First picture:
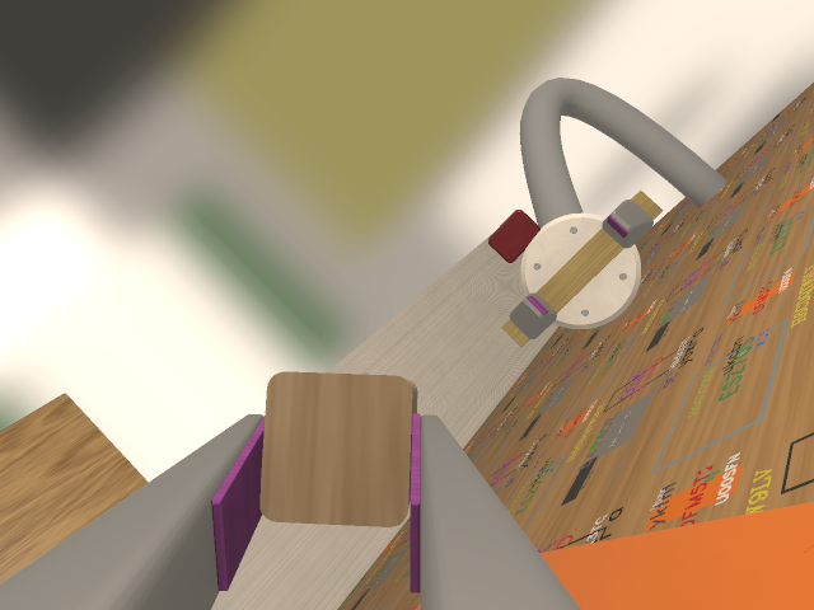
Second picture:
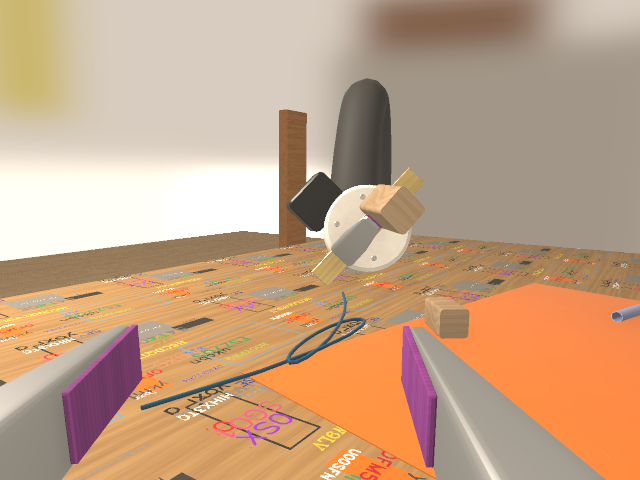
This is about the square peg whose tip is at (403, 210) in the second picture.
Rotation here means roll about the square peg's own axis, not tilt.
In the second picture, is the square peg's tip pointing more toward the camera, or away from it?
toward
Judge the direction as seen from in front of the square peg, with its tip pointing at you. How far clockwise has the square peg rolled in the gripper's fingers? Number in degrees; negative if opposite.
-2
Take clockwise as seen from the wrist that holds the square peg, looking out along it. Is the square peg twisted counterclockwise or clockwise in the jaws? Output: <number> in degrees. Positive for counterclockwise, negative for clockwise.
-2
